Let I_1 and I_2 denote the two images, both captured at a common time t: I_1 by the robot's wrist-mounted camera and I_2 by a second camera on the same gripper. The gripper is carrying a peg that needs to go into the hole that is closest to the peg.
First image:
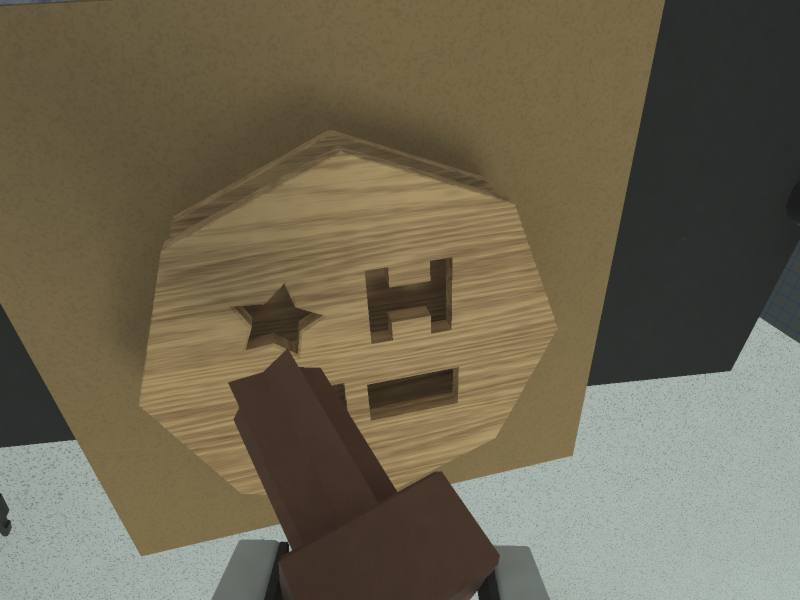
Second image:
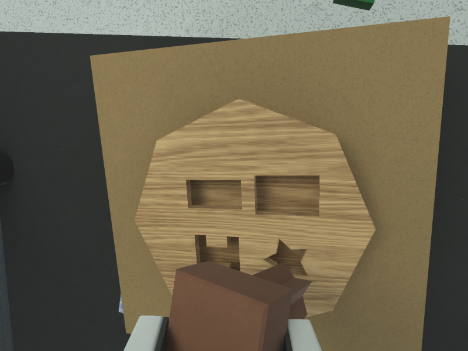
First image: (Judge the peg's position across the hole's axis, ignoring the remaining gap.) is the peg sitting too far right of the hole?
no

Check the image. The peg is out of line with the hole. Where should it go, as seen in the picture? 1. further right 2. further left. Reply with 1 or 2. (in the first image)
1

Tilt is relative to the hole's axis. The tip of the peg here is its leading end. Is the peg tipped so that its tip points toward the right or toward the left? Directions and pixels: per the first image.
Its tip points toward the left.

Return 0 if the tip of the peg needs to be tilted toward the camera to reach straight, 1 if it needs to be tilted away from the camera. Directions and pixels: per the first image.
1

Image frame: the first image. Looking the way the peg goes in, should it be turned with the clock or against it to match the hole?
Against it

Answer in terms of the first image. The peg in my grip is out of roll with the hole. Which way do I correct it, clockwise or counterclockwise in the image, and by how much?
Counterclockwise, by 6°.

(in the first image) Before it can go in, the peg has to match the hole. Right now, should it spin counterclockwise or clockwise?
counterclockwise
